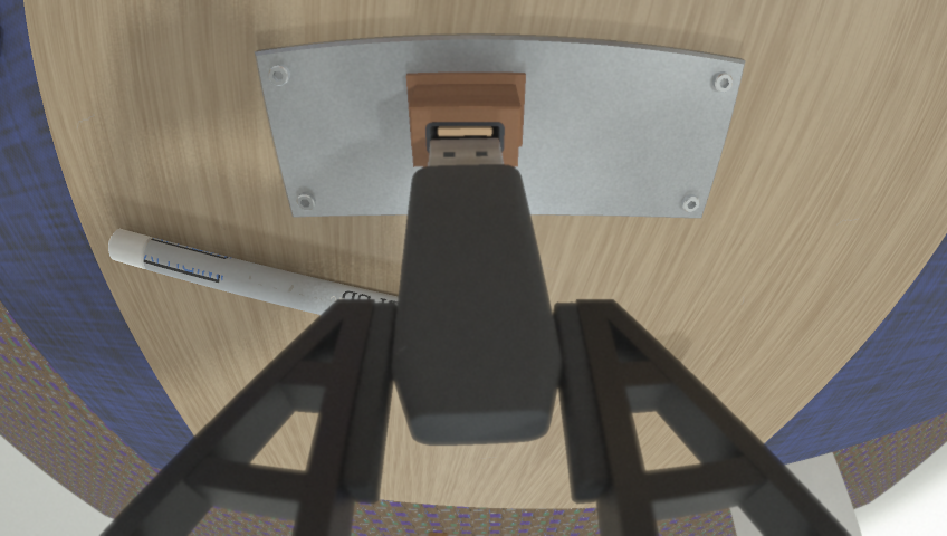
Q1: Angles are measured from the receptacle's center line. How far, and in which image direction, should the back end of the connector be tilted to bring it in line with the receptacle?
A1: 3° to the left
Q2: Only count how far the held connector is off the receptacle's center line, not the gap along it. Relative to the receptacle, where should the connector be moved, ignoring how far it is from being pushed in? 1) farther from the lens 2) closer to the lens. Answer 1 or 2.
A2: 2
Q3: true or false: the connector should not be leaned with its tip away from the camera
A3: false
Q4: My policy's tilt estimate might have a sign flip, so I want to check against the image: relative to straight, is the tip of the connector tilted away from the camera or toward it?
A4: The tip is tilted toward the camera.
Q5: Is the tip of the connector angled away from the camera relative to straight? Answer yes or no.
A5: no
